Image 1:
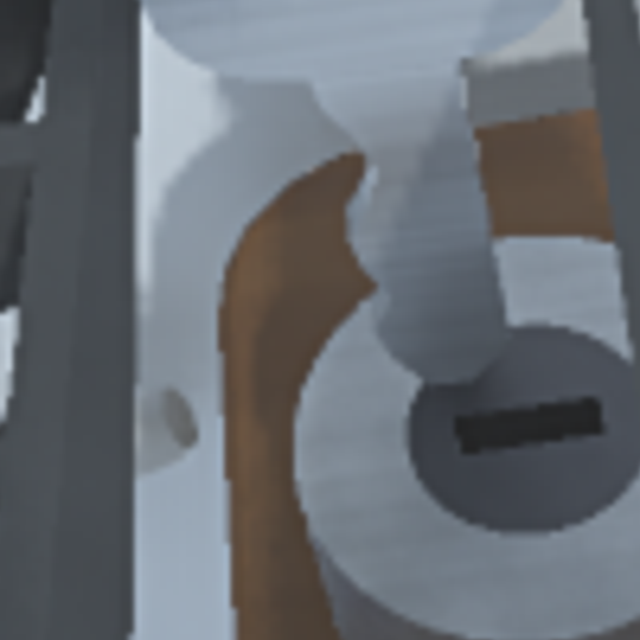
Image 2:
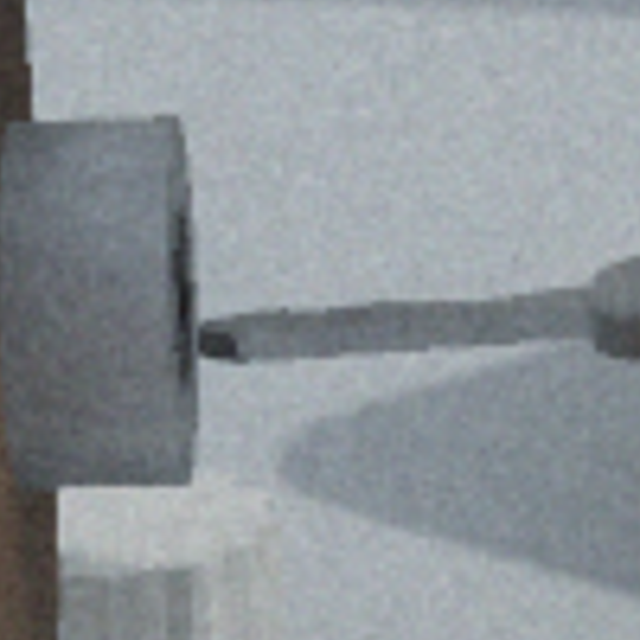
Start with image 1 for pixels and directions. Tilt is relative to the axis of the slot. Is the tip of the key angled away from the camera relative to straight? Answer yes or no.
yes

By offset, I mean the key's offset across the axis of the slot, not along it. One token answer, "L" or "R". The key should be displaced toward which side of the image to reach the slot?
R

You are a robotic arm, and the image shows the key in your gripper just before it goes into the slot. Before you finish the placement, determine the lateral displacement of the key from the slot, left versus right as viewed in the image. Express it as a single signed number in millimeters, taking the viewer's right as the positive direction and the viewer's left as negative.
-3.7 mm

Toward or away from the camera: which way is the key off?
Away from the camera

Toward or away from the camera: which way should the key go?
Toward the camera

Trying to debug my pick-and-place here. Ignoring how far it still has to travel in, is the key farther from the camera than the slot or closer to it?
Farther
